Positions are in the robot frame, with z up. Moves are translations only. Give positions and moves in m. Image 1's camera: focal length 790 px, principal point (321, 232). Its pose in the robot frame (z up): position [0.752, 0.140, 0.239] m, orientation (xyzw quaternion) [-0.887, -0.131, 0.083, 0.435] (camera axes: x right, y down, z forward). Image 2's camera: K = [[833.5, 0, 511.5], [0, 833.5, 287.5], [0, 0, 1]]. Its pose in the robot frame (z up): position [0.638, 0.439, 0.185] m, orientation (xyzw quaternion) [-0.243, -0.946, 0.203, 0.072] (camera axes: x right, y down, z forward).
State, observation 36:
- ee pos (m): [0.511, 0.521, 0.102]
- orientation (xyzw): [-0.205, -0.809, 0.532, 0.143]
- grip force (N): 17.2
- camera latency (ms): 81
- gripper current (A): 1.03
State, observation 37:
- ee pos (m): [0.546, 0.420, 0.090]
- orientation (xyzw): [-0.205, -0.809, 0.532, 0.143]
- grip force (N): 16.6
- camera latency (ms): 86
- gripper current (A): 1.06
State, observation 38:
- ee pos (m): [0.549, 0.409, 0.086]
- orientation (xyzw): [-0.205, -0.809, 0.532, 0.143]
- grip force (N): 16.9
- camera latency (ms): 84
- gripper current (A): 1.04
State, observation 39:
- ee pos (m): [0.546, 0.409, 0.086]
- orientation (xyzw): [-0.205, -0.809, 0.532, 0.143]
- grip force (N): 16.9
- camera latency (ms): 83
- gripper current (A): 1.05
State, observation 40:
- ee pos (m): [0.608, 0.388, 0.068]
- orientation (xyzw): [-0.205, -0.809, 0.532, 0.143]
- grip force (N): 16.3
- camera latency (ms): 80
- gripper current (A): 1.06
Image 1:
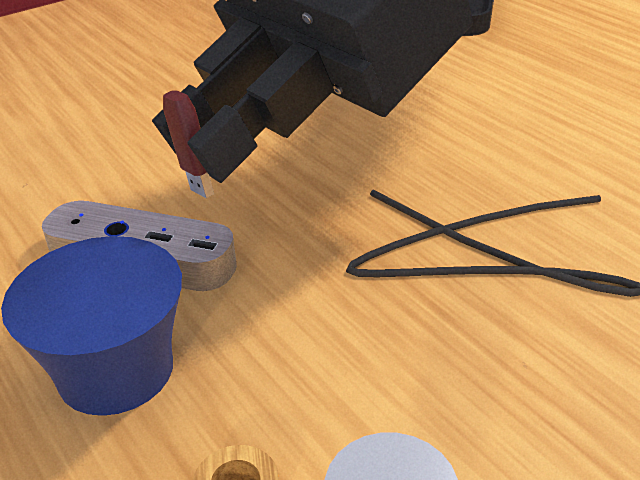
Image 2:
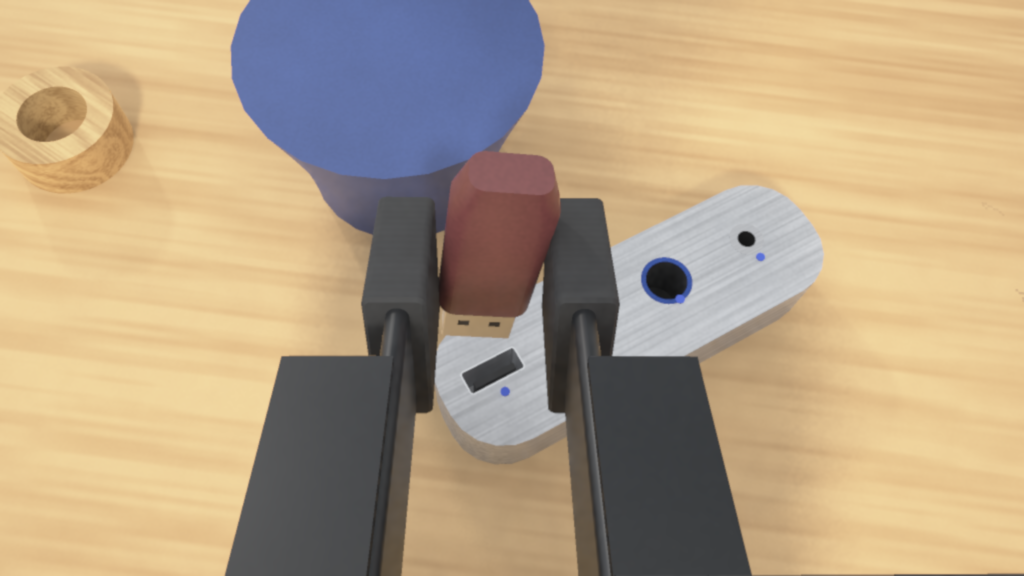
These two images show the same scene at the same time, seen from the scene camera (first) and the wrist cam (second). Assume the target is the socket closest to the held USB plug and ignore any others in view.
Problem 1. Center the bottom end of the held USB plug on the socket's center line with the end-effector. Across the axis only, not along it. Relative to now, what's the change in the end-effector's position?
[-0.004, 0.000, 0.000]

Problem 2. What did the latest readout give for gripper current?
1.06 A

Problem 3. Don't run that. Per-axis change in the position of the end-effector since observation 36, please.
[0.097, -0.133, -0.034]

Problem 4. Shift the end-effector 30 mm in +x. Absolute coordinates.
[0.638, 0.388, 0.068]
